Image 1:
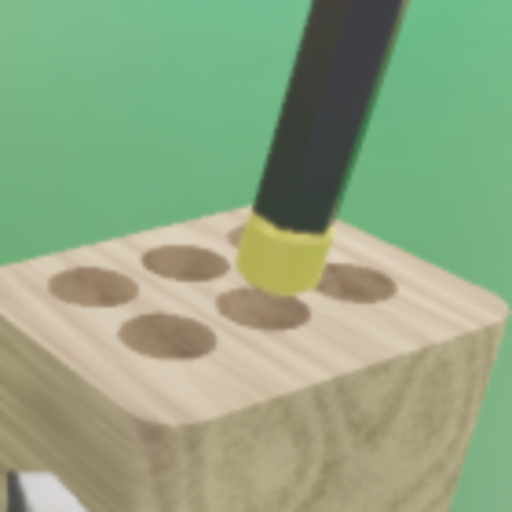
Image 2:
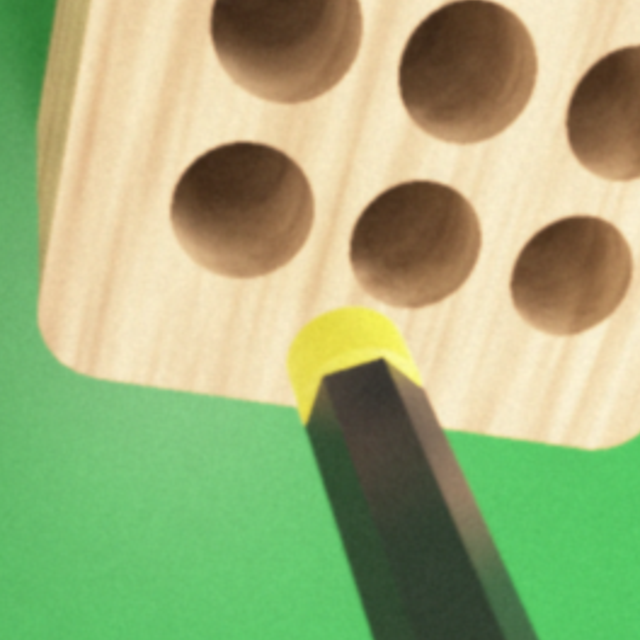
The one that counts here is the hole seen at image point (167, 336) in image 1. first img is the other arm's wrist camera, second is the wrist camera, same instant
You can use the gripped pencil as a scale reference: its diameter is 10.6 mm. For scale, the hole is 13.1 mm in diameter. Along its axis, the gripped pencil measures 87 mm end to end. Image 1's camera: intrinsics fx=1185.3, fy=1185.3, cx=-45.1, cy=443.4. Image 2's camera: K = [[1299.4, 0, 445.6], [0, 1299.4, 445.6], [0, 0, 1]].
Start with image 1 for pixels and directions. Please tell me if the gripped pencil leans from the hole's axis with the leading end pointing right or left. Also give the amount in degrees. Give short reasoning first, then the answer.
Leading end at (274, 278)
30 mm back along its center line: (347, 42)
If it were straight, that would be at (318, 34)
The difference has a component of 30.1 px right
At about 9.29 px/mm, that's 30.1 / 9.29 = 3.2 mm
Its rear end leans asin(3.2 / 30) = 6° that way, so its leading end points left
So: left, 6°

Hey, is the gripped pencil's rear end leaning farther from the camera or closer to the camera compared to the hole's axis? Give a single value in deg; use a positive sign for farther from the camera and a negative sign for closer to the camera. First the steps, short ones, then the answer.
If it were straight, the gripped pencil would be seen about 65° from end-on
It's seen about 63° from end-on
Its rear end leans 65 - 63 = 2° closer to the camera, so its leading end points farther from the camera
So: -2

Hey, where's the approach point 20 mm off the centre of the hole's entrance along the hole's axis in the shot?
(185, 192)

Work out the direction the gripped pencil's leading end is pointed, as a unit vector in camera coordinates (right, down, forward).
[-0.11, 0.78, 0.61]

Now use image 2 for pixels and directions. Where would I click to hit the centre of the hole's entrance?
(243, 211)

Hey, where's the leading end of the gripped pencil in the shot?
(343, 352)

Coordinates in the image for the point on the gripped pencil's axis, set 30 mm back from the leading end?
(431, 578)

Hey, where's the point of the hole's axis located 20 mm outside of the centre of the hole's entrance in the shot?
(278, 302)

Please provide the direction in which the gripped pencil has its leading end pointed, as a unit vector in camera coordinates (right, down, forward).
[-0.27, -0.60, 0.76]

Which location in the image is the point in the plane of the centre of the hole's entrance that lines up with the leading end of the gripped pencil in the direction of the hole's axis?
(323, 307)

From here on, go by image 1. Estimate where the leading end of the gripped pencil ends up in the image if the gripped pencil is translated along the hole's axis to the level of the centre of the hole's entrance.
(262, 344)

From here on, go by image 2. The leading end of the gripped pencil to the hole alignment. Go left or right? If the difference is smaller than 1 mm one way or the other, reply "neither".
left

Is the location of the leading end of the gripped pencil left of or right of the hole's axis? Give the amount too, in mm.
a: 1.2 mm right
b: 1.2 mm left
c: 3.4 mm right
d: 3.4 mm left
c
